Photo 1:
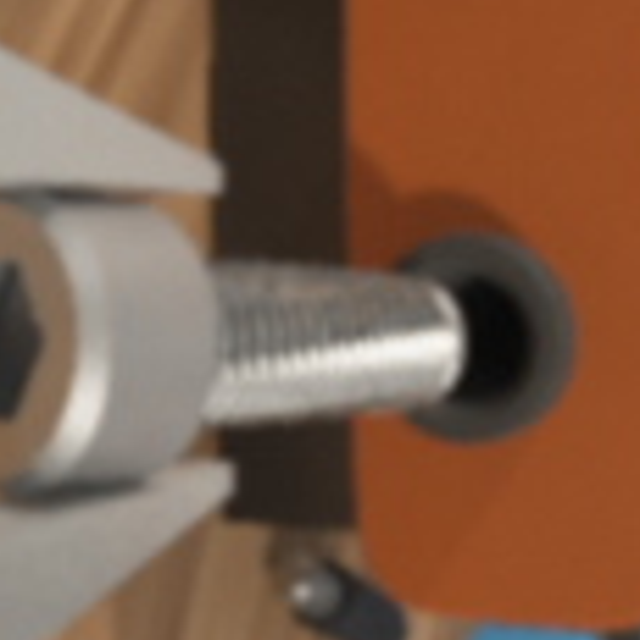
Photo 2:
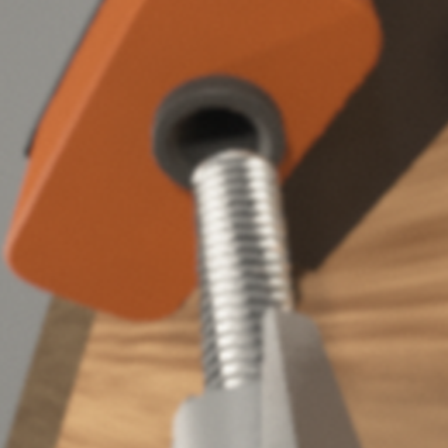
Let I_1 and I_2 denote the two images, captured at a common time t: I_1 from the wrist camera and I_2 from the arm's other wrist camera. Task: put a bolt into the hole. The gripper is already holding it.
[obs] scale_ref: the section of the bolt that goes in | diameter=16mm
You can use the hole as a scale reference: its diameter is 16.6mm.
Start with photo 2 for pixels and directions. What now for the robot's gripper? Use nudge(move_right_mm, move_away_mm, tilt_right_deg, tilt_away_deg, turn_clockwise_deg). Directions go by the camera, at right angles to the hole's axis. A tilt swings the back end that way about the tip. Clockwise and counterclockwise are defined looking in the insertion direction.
nudge(-3.2, -2.1, -3, -7, 0)
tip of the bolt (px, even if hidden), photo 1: (405, 342)
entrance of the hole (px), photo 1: (459, 340)
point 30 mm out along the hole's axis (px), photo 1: (343, 362)
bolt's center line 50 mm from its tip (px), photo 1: (103, 341)
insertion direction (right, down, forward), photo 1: [0.29, -0.01, 0.96]
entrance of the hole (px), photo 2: (218, 146)
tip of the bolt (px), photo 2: (235, 179)
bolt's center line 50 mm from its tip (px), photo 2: (257, 423)
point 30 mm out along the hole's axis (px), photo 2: (217, 259)
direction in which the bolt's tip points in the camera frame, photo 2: [-0.10, -0.73, 0.68]
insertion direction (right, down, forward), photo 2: [-0.05, -0.64, 0.76]
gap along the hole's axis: 7 mm
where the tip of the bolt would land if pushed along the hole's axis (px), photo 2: (235, 155)
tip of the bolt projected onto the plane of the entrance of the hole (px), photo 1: (430, 338)
